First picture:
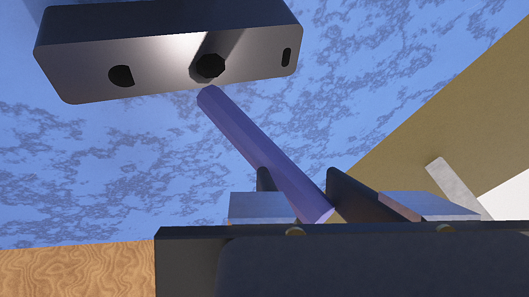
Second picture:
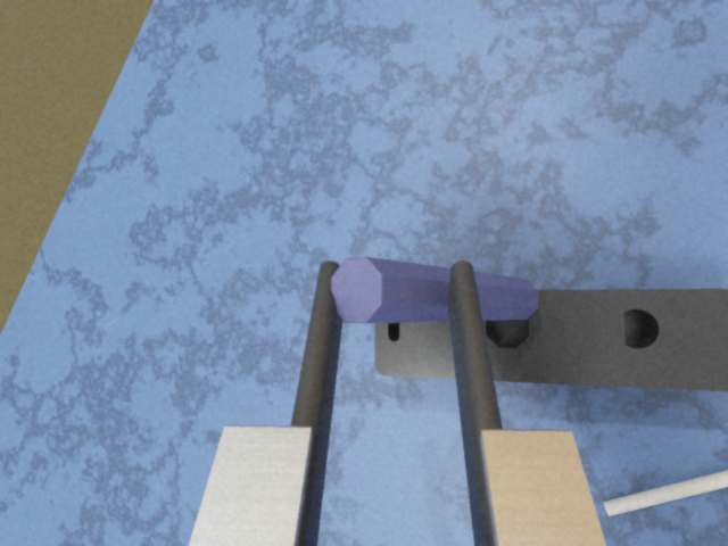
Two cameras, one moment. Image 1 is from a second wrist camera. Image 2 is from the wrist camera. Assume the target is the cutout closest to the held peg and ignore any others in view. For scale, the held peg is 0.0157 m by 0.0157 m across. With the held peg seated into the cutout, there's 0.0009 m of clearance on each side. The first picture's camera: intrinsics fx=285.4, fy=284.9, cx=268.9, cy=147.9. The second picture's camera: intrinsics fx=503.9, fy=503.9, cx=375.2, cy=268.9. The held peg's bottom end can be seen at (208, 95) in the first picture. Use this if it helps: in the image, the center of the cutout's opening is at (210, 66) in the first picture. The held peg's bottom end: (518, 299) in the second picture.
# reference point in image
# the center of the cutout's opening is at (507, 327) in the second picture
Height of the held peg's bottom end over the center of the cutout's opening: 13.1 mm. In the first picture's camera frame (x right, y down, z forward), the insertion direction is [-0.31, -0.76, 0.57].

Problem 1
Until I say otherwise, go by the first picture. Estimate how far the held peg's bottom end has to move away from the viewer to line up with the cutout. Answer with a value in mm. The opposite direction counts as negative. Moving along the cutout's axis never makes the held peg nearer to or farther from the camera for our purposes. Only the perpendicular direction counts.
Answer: -10.4

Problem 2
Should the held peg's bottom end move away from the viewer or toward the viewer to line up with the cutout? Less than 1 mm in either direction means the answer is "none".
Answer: toward

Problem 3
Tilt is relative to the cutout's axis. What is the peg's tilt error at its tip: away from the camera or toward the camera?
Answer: The tip is off by 3.5° toward the camera.

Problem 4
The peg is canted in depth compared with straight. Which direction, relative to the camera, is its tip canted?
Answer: Toward the camera
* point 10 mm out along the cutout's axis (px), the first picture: (214, 76)
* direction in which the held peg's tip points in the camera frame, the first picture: [-0.63, -0.65, 0.43]
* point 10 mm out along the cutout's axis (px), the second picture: (506, 327)
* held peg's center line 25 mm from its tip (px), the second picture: (490, 297)
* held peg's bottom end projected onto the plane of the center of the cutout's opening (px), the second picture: (519, 299)
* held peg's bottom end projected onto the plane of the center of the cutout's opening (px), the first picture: (204, 82)
